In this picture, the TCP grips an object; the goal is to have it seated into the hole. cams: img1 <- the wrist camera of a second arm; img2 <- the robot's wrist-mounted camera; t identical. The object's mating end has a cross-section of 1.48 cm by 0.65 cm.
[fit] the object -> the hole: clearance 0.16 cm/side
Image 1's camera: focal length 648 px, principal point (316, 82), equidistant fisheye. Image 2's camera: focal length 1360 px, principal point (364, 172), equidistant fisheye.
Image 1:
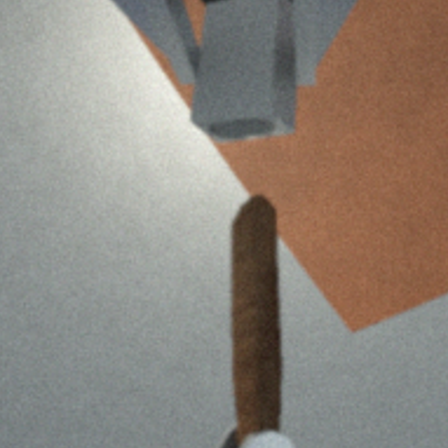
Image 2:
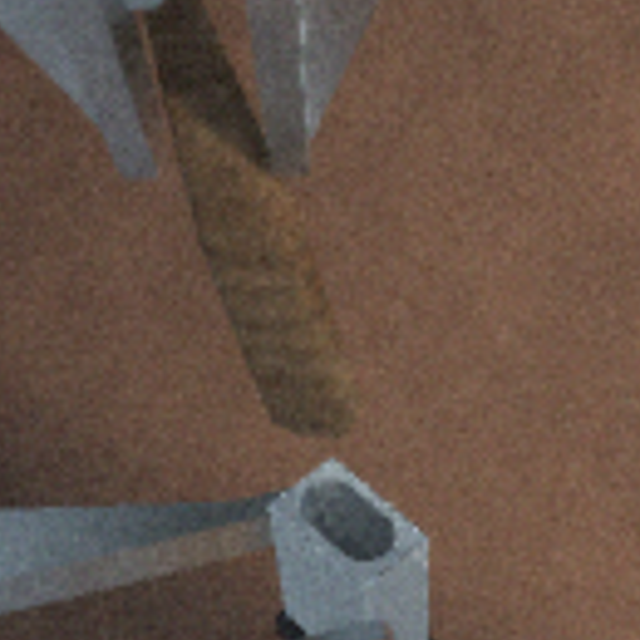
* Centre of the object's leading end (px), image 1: (253, 202)
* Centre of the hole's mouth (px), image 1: (242, 128)
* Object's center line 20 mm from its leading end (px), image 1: (254, 283)
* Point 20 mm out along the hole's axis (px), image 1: (235, 205)
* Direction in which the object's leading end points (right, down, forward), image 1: [-0.06, -0.80, 0.60]
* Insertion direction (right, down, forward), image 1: [0.04, -0.88, 0.48]
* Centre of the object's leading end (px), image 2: (321, 427)
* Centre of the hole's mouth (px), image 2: (347, 519)
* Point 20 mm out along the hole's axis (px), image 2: (341, 445)
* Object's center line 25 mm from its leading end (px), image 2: (279, 313)
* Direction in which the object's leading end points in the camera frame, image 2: [0.20, 0.75, 0.62]
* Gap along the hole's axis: 19.8 mm
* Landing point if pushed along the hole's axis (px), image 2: (328, 501)
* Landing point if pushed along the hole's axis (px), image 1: (259, 126)
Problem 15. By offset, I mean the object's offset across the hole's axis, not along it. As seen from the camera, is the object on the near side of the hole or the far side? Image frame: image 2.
far
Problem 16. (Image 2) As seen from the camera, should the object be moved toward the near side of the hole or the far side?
near
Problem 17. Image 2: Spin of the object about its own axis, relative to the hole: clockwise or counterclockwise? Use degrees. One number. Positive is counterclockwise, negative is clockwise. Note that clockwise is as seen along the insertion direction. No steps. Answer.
34
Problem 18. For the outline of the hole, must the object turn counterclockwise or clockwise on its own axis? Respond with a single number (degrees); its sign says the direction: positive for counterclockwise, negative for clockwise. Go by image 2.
-34
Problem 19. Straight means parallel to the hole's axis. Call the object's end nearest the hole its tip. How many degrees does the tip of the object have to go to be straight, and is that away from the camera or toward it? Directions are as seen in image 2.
3°, away from the camera
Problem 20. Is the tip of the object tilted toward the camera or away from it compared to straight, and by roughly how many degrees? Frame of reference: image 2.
Toward the camera, 3°
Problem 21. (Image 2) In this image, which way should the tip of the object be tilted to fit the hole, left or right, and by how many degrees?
Left, 10 degrees
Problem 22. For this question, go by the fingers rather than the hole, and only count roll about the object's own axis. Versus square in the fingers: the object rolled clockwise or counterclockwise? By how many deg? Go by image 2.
Clockwise, 14 deg
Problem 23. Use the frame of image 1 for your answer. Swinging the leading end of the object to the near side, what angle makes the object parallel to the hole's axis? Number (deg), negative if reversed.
9
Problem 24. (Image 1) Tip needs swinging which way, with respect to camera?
Toward the camera.
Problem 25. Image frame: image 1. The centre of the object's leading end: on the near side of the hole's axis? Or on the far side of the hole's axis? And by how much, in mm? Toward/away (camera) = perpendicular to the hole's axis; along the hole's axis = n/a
Near side, 2.2 mm
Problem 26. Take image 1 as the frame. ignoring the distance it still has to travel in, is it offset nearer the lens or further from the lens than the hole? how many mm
nearer the lens, 2.2 mm
